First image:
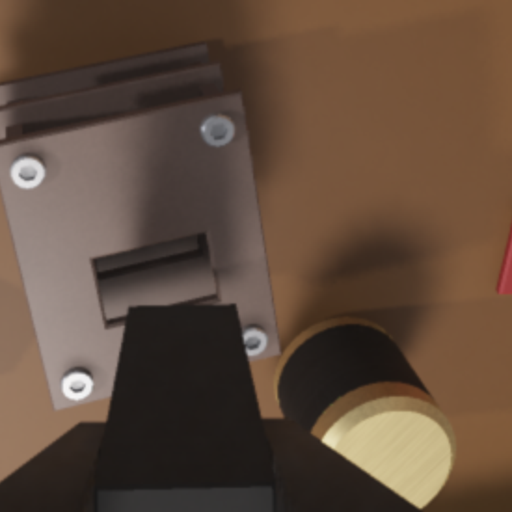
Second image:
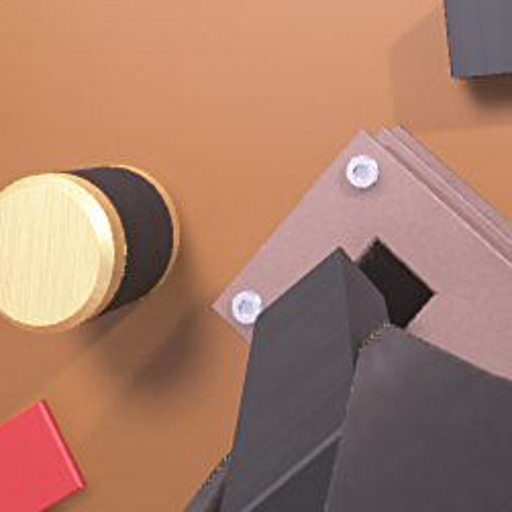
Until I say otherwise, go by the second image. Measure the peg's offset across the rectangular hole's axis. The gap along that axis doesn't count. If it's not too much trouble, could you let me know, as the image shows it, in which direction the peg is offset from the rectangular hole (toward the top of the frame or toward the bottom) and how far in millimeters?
Toward the top of the frame, 2.5 mm
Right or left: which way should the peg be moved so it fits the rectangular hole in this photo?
right
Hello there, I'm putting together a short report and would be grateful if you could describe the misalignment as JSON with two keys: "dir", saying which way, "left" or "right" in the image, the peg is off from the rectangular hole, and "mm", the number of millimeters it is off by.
{"dir": "left", "mm": 5.9}
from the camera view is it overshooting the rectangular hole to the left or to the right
to the left
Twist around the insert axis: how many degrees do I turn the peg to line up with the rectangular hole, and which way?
10°, counterclockwise
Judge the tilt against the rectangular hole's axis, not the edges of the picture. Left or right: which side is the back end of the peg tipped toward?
Right
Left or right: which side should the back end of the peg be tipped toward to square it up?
Left
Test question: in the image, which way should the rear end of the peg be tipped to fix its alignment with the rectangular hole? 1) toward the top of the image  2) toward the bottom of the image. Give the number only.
1
